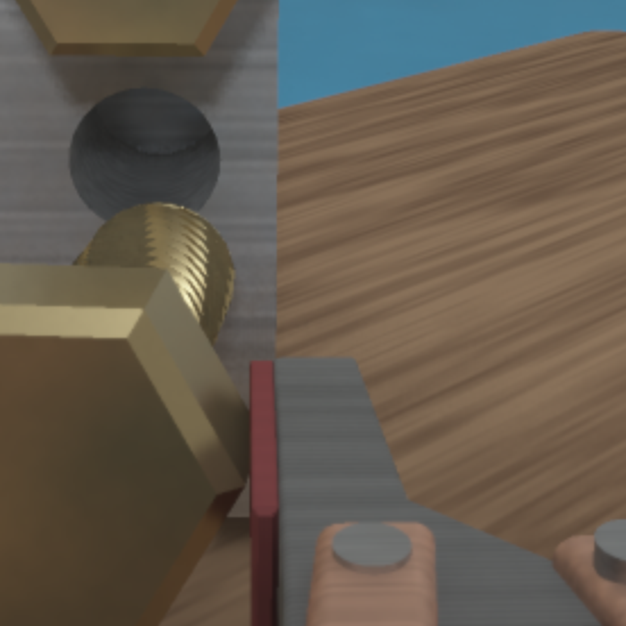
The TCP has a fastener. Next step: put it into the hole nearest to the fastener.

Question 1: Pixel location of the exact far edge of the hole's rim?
(132, 230)

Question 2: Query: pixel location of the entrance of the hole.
(144, 160)

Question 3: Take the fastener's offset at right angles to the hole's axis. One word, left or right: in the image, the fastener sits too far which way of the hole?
right

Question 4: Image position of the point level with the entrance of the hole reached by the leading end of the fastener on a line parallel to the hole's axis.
(167, 228)

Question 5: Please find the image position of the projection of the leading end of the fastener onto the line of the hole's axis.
(136, 201)

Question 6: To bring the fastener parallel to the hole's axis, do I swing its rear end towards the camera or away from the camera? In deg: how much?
Away, 5°

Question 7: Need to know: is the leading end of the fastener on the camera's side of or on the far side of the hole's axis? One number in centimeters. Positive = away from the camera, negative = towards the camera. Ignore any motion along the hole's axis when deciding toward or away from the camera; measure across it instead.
0.74

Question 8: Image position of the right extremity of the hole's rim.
(219, 172)

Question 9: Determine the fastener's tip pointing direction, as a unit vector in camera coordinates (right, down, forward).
[0.06, -0.12, 0.99]

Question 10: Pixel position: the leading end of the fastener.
(160, 274)

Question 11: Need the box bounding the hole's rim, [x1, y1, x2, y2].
[69, 88, 219, 231]

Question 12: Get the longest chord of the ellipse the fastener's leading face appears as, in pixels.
140 px

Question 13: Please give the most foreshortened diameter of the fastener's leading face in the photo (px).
135 px
